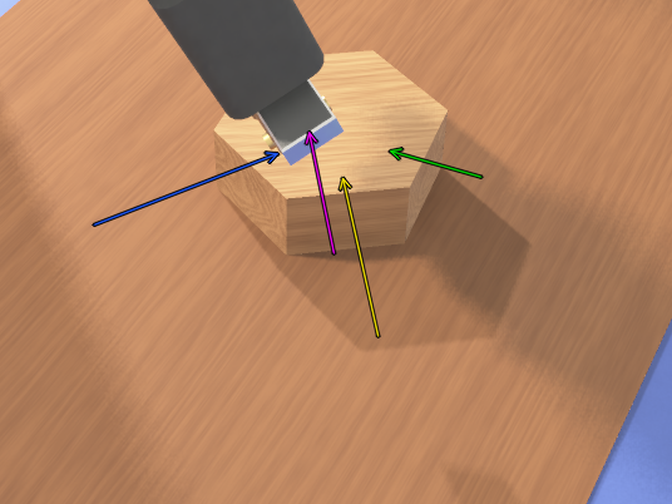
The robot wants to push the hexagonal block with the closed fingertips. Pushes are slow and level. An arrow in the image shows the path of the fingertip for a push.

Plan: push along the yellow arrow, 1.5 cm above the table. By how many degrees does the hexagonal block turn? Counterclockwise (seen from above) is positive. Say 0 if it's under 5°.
0
